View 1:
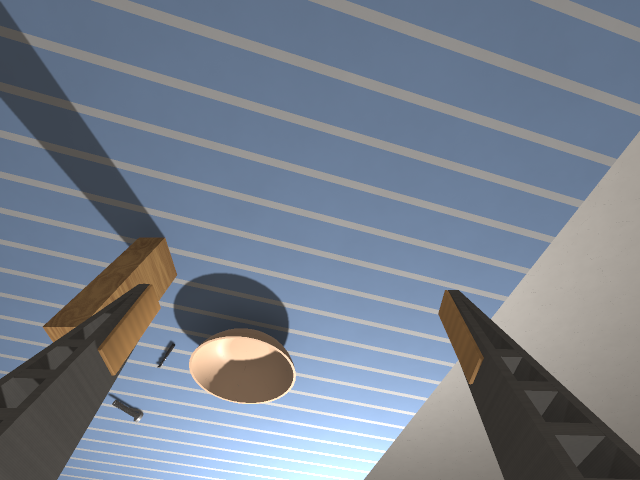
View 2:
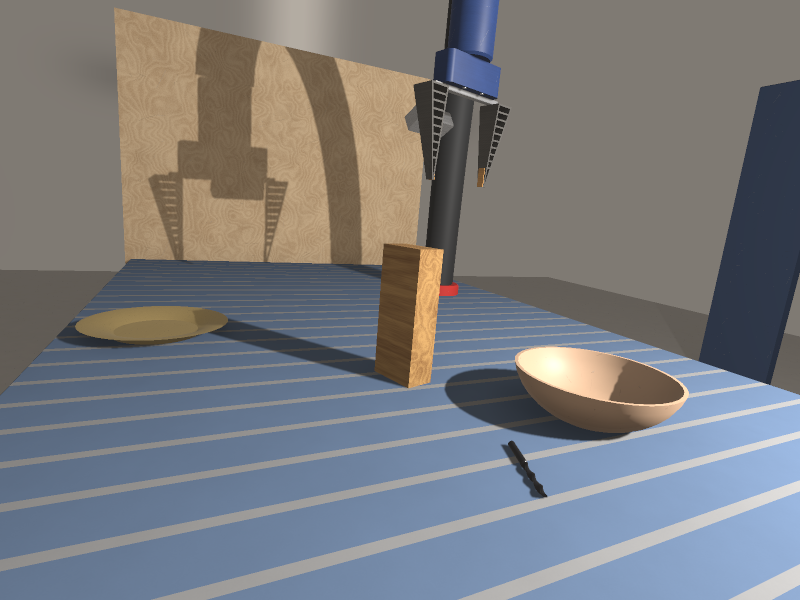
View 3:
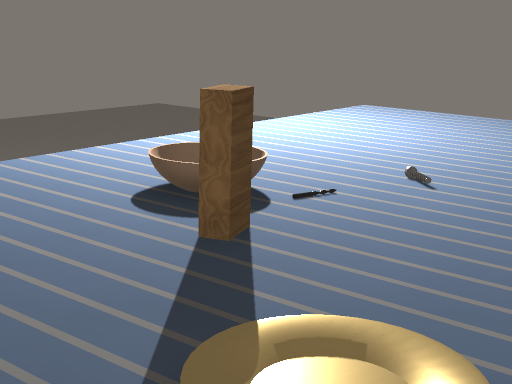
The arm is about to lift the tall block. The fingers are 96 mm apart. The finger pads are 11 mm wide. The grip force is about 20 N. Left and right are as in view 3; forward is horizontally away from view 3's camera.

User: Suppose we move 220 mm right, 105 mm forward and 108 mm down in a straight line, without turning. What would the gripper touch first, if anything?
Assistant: The tall block
